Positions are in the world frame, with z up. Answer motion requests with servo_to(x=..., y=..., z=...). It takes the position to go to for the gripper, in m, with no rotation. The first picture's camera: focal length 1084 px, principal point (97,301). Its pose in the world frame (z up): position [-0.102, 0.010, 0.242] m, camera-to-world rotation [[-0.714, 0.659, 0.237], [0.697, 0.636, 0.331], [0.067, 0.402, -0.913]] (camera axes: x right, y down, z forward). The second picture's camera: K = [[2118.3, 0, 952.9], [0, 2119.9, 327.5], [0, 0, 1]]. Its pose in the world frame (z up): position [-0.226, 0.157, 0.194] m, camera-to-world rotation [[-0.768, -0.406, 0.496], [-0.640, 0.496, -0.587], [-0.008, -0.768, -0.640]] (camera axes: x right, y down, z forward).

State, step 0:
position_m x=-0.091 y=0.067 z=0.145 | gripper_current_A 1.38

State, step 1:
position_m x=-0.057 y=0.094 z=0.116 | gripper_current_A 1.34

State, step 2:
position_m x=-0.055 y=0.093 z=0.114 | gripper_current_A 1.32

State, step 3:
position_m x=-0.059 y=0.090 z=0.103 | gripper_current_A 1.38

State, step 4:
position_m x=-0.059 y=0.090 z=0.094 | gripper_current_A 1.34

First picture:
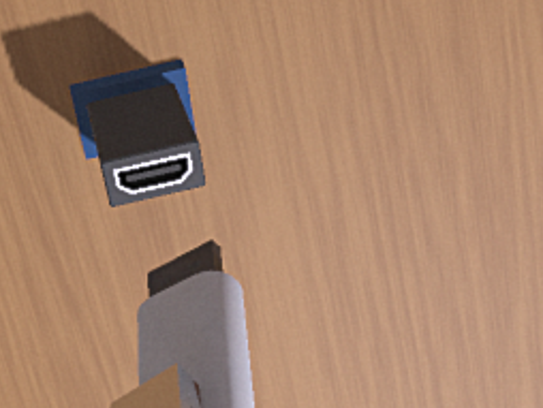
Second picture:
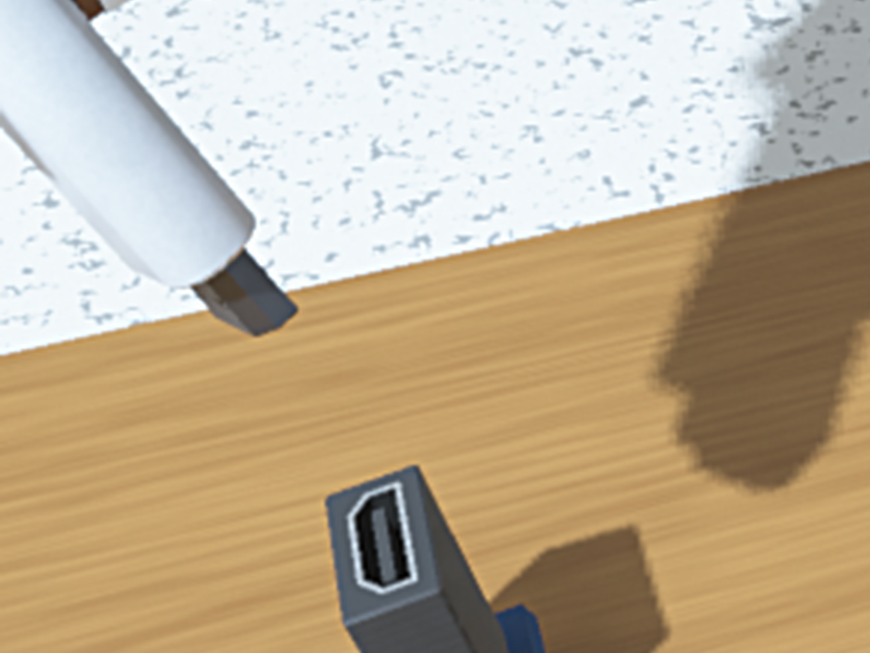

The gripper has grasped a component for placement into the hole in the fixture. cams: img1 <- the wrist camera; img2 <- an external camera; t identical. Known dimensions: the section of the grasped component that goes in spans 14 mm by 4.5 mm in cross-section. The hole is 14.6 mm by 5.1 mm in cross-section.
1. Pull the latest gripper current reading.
1.34 A
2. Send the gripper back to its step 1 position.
servo_to(x=-0.057, y=0.094, z=0.116)
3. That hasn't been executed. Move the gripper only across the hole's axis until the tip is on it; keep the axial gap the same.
servo_to(x=-0.058, y=0.090, z=0.094)
